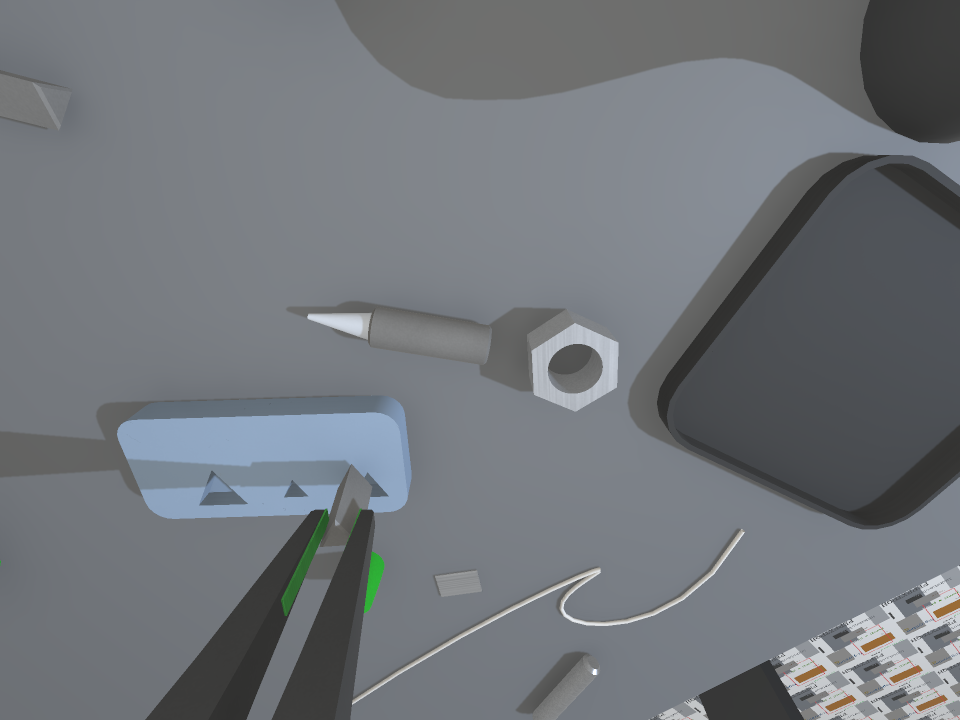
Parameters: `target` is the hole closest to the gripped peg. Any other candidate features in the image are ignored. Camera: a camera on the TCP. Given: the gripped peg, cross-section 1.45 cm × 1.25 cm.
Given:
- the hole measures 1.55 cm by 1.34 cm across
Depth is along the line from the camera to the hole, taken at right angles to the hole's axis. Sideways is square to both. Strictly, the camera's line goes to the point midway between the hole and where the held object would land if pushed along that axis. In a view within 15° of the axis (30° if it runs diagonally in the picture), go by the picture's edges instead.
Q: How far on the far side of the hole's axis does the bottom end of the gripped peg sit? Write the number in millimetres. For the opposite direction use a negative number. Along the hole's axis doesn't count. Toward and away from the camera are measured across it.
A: -4
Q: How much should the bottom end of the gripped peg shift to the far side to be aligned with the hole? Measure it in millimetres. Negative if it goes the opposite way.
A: 4
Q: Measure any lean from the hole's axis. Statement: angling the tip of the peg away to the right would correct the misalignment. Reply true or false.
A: true
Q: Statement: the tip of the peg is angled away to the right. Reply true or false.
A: false
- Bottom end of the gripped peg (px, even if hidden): [354, 478]
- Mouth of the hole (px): [370, 488]
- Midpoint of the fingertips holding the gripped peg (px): [344, 515]
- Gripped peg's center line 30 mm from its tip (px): [339, 531]
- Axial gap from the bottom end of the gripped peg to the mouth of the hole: 2 mm
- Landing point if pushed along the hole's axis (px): [355, 476]
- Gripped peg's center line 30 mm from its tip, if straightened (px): [334, 531]
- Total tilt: 4°
